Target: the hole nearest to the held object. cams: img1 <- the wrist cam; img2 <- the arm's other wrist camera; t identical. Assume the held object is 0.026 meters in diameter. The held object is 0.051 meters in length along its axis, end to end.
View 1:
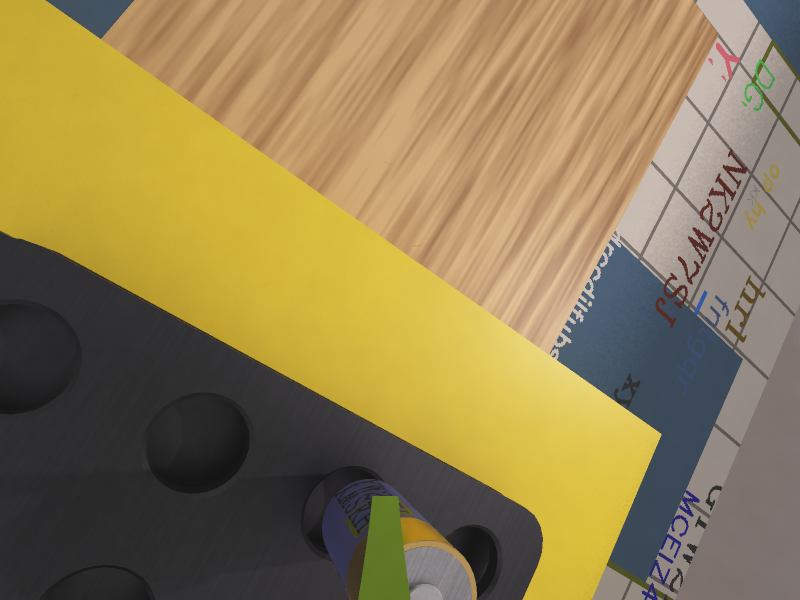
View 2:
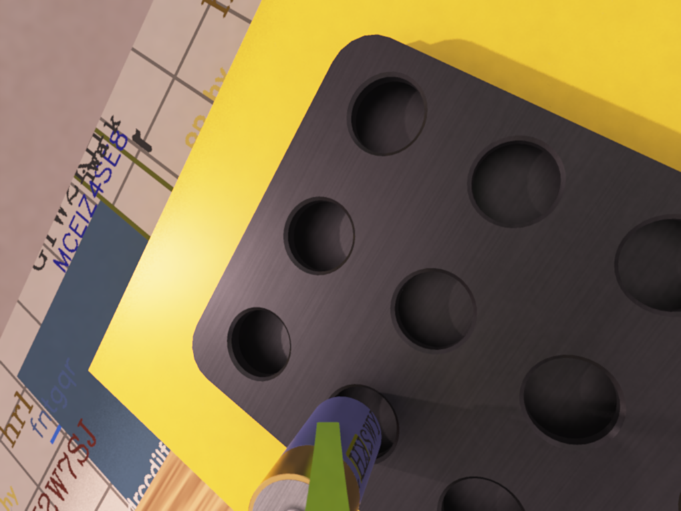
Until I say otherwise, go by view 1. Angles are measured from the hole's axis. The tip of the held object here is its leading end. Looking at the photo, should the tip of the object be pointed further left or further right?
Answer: It should be pointed further left.
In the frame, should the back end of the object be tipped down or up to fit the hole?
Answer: down
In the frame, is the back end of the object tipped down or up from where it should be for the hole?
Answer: up
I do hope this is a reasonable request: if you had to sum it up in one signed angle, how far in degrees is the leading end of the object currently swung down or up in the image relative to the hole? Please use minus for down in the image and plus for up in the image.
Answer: -4°
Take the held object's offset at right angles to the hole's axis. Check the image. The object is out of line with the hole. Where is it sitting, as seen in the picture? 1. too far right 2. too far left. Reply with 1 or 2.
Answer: 1
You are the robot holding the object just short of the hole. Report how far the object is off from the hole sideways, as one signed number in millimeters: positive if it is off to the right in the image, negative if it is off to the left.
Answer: +3 mm
